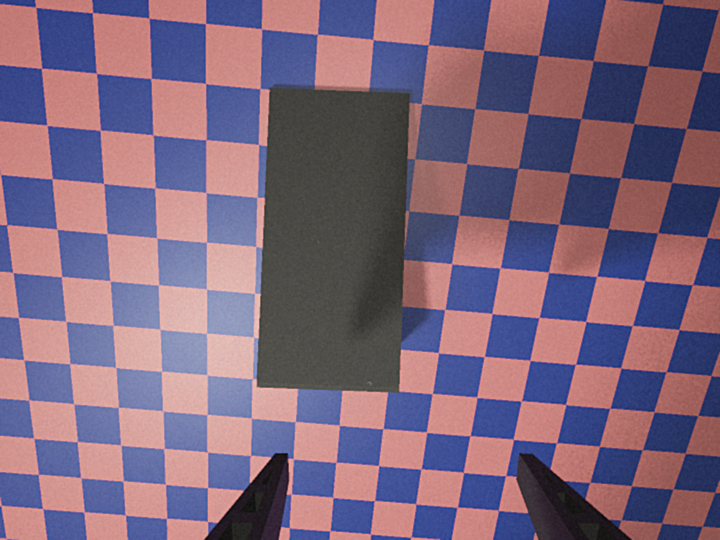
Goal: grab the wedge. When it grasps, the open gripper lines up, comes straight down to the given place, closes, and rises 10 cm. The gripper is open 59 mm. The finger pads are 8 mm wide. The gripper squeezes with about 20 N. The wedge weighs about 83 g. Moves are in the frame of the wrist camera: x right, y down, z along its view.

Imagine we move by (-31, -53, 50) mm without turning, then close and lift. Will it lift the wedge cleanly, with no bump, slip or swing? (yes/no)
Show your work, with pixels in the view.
Open fingertips: (225, 263) and (385, 263)
Their height above the table: 12 mm
Way in: a finger hits the wedge at (386, 281).
Answer: no

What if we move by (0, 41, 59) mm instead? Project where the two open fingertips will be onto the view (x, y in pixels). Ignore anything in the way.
(312, 504) and (464, 504)
